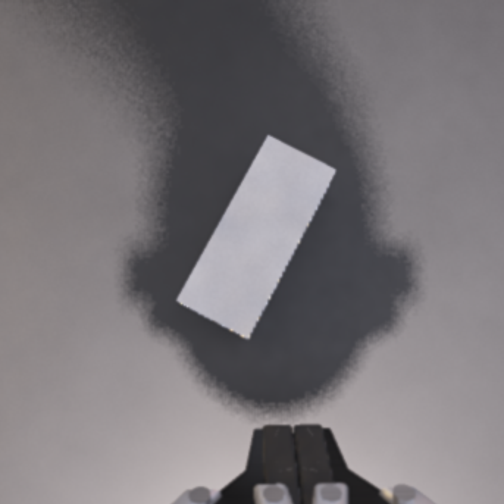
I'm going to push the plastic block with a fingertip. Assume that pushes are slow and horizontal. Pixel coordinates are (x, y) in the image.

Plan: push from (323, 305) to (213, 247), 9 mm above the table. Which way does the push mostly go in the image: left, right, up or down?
left

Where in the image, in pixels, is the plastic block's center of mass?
(257, 241)

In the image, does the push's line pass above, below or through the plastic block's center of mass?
Below it

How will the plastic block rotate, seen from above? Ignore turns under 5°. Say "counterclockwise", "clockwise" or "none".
clockwise
